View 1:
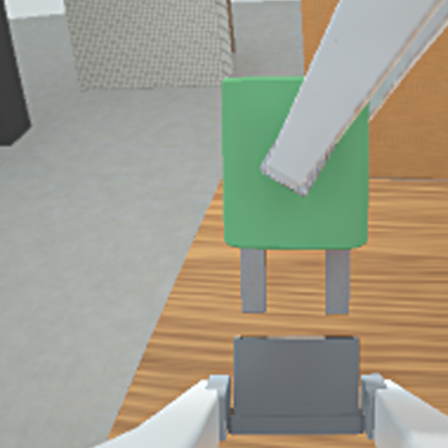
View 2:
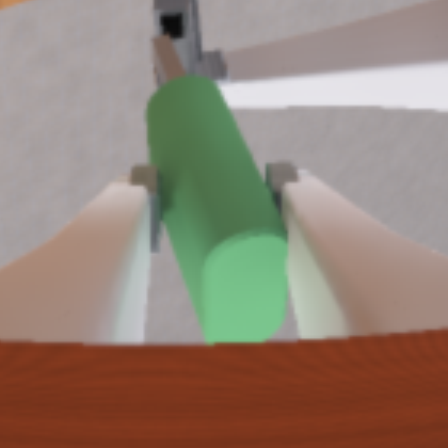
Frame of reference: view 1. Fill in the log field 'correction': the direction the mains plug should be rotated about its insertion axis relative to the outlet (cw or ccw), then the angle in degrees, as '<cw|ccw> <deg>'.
ccw 4
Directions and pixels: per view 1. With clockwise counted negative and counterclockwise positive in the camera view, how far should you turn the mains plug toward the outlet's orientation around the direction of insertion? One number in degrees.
+4°
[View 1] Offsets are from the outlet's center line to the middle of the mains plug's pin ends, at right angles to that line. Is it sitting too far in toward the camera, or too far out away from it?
Too far out away from it
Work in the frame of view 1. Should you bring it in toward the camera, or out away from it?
In toward the camera
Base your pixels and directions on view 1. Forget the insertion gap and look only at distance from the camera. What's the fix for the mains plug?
Move it toward the camera.
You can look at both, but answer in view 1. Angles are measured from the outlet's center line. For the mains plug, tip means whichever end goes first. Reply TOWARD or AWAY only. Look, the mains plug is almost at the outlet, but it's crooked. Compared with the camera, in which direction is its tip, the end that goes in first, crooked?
AWAY
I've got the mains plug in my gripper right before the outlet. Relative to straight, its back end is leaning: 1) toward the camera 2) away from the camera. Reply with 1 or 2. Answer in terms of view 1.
1
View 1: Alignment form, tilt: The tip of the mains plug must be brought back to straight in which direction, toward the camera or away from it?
The tip must be brought back 15° toward the camera.
